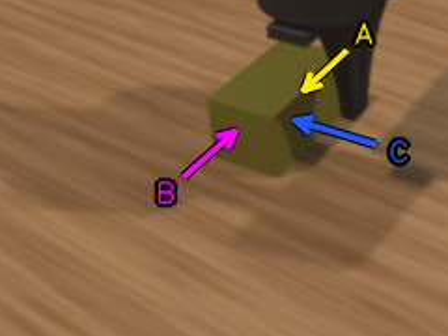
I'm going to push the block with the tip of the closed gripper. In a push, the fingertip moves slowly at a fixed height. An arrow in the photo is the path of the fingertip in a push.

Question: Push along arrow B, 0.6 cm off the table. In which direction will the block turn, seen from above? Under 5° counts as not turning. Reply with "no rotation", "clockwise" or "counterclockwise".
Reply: clockwise
